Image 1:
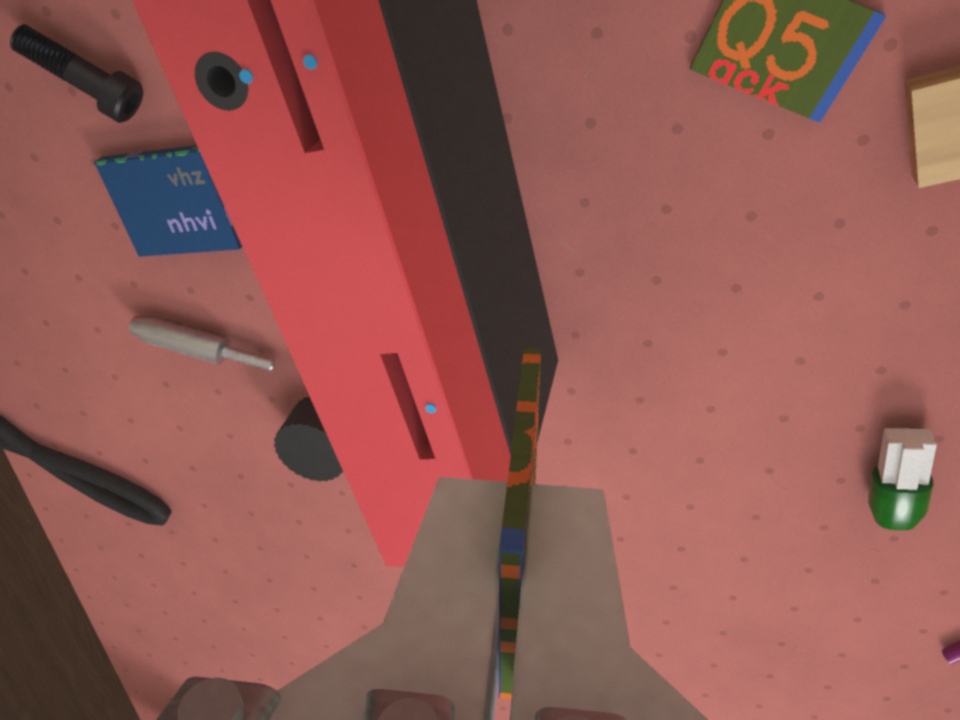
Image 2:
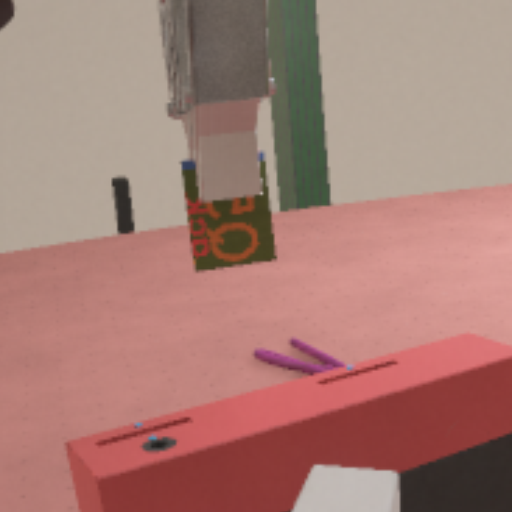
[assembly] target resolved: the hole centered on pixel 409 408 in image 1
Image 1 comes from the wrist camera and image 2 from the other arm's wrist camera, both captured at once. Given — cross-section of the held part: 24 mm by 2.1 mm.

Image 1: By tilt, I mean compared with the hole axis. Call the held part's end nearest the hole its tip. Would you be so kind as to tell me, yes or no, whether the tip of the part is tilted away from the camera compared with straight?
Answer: Yes

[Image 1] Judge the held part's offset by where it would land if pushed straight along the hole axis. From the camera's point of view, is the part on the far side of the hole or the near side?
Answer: The near side

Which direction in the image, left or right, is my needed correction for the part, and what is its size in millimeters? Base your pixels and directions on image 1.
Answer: Left, 18.2 mm

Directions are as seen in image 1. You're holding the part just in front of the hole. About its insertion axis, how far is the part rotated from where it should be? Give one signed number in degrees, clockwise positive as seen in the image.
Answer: +13.5°

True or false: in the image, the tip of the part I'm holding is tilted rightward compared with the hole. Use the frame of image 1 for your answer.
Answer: False

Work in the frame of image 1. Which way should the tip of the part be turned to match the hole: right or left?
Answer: Right
